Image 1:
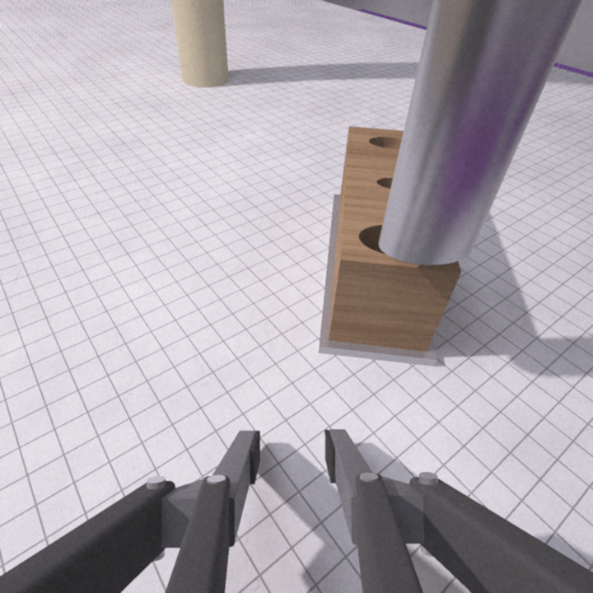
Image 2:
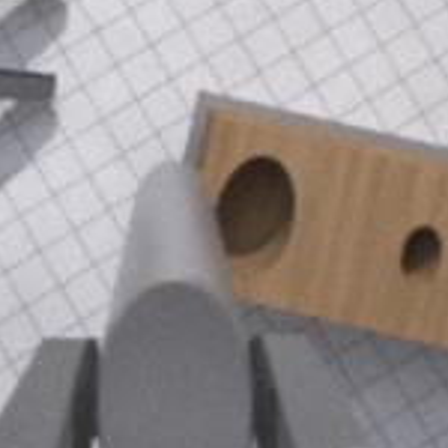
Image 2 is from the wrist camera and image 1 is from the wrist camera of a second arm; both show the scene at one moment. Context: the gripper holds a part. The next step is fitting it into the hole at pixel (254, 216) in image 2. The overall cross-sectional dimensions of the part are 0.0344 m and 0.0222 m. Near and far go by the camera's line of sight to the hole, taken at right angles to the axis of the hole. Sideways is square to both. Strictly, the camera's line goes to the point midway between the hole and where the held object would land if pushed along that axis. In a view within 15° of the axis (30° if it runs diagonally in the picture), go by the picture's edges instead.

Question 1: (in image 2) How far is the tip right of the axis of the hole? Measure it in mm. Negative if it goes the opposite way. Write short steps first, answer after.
Tip at (173, 224), hole at (254, 216)
Gap along the axis ≈ 14.6 mm
Pushed straight in, it lands at (173, 215)
Its miss has a component of 81.5 px left
Scale that way ≈ 3.6 px/mm
Offset = 81.5 / 3.6 = 22.6 mm
So: -22.6

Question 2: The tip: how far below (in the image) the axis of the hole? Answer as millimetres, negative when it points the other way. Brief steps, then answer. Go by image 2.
Tip at (173, 224), hole at (254, 216)
Gap along the axis ≈ 14.6 mm
Pushed straight in, it lands at (173, 215)
Its miss has a component of 1.8 px up in the image
Scale that way ≈ 3.64 px/mm
Offset = 1.8 / 3.64 = 0.5 mm
So: -0.5

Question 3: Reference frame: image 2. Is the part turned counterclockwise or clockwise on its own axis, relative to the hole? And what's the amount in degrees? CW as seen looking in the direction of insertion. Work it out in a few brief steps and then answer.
Across its tip, its midline runs from (134, 224) to (211, 224)
Matched to the hole, that would run from (135, 215) to (210, 233)
So it's rolled about 14° counterclockwise
So: 14 degrees counterclockwise
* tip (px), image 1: (425, 246)
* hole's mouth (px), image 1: (399, 240)
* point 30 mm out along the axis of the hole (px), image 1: (417, 175)
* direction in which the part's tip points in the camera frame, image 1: [-0.04, 0.70, 0.71]
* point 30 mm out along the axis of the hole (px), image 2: (263, 237)
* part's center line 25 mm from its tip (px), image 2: (173, 242)
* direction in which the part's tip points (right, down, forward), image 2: [-0.01, 0.05, 1.00]
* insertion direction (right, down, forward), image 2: [-0.01, 0.05, 1.00]
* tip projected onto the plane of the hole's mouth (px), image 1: (415, 276)

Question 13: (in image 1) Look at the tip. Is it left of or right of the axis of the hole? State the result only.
right

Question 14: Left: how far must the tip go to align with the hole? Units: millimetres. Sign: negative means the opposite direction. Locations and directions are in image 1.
+9.9
